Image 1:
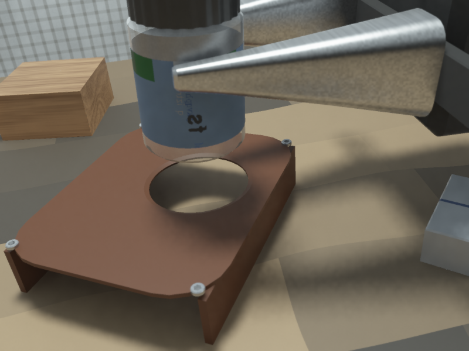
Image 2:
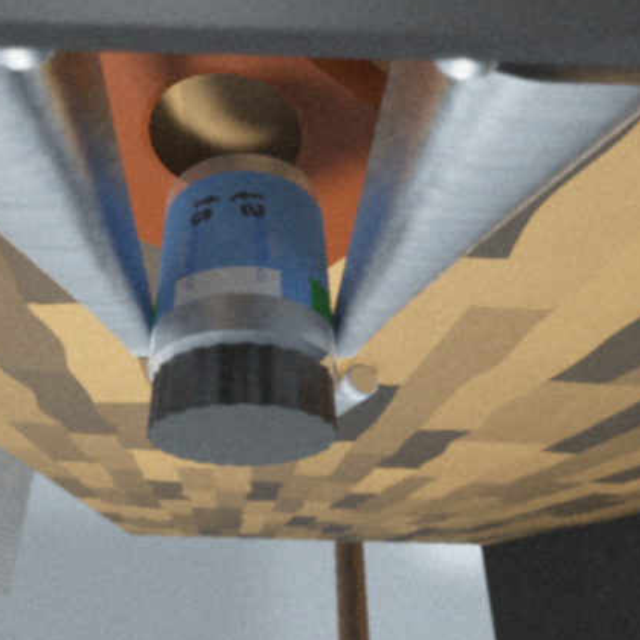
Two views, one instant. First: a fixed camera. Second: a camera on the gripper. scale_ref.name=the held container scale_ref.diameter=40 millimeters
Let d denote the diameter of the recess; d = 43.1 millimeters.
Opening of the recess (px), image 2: (225, 143)
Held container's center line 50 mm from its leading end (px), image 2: (243, 385)
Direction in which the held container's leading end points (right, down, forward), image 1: [0.02, 0.83, 0.56]
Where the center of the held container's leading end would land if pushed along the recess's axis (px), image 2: (247, 143)
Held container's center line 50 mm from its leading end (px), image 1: (184, 11)
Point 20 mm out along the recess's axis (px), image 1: (192, 140)

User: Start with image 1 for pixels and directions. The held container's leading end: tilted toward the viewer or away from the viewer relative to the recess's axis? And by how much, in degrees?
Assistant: Away, 1°
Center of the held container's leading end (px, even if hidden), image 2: (245, 209)
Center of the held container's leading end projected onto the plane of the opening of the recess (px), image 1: (201, 188)
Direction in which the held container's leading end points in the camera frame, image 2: [-0.01, -0.87, 0.50]

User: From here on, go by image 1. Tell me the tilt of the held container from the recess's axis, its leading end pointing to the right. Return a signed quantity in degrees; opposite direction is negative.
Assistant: -3
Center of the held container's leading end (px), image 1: (194, 138)
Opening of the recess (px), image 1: (198, 180)

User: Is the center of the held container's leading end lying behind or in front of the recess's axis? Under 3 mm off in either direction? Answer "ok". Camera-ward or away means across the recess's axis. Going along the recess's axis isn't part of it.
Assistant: In front

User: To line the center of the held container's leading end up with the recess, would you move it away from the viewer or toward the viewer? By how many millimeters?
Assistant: Away, 6.2 mm

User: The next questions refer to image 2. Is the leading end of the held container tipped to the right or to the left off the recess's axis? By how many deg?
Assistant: Left, 1°

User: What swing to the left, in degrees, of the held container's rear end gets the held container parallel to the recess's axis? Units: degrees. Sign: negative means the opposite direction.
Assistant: 1

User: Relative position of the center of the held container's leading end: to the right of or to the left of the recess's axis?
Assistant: Right

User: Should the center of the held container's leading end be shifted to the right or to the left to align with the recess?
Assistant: Left
